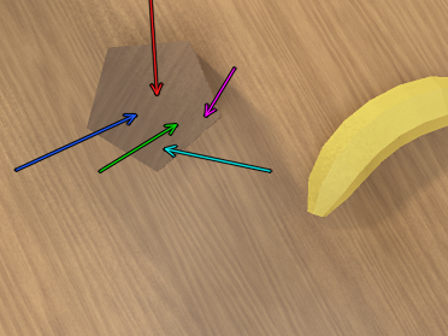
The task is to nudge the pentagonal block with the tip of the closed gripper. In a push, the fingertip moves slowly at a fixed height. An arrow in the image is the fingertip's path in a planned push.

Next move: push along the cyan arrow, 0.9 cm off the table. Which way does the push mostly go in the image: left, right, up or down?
left

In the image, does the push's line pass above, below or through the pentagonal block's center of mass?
Below it

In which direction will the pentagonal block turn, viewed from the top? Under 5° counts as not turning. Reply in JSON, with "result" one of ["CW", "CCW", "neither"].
{"result": "CW"}
